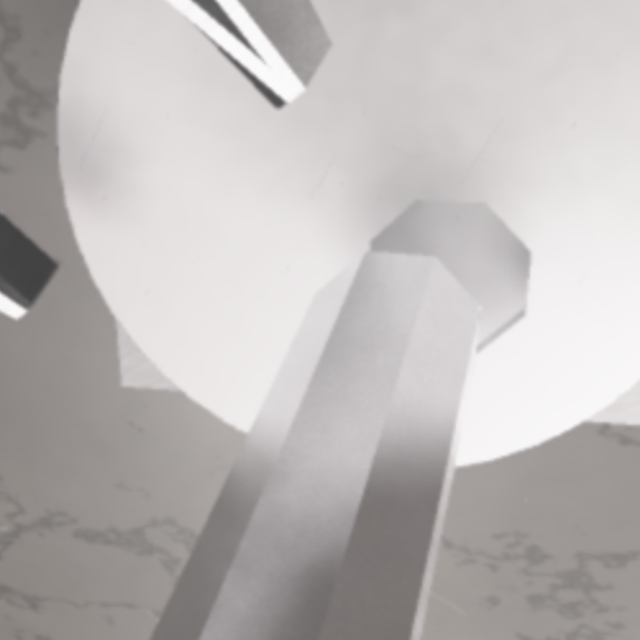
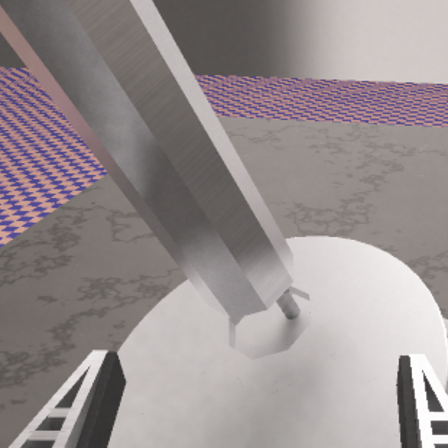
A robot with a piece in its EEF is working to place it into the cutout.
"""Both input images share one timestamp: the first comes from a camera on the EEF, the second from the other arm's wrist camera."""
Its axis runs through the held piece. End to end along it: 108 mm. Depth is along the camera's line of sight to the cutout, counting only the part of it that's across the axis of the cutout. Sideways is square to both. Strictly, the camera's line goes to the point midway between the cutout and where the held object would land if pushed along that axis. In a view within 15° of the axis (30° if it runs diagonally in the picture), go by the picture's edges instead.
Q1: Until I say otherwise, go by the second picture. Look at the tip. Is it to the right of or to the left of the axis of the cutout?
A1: Right

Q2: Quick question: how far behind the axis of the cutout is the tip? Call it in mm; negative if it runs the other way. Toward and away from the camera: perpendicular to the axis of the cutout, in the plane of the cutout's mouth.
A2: -4.5
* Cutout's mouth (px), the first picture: x=446, y=280
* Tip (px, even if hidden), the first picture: x=396, y=327
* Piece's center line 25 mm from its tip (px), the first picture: x=367, y=413
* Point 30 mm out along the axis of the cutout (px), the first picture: x=421, y=370
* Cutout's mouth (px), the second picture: x=269, y=320
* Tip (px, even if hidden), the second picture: x=253, y=283
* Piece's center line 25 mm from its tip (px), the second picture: x=203, y=207
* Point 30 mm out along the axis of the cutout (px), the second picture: x=216, y=242
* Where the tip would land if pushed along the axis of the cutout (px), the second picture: x=281, y=326
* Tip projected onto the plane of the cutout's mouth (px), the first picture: x=412, y=278
